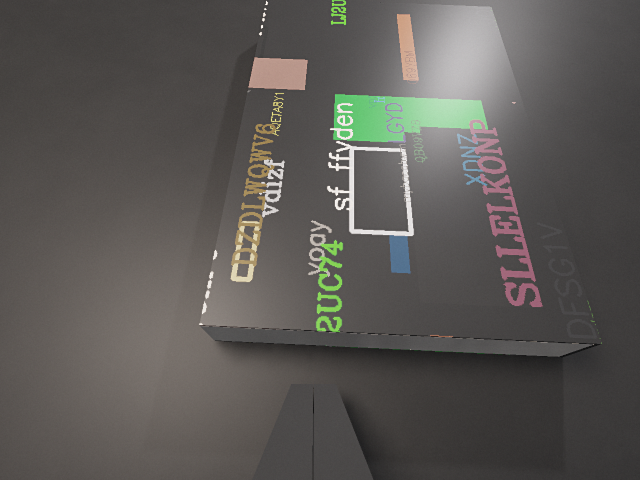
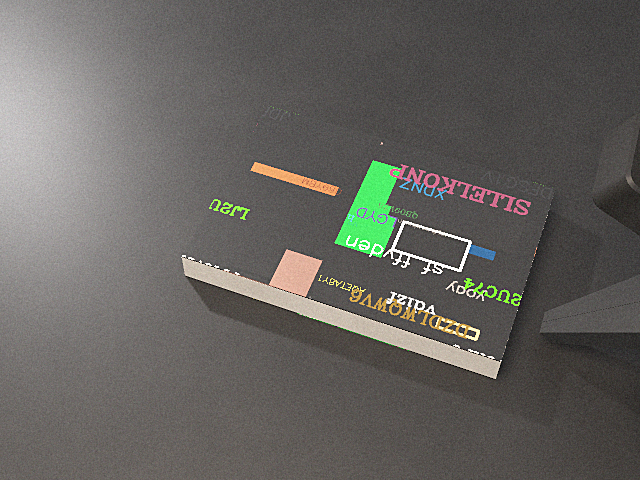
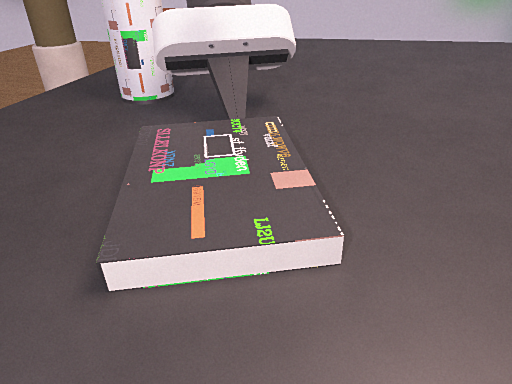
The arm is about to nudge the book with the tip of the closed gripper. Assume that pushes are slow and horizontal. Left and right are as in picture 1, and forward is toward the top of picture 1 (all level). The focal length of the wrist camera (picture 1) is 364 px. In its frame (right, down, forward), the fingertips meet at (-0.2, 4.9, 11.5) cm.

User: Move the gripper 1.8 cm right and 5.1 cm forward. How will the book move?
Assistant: It slides along with almost no turn.
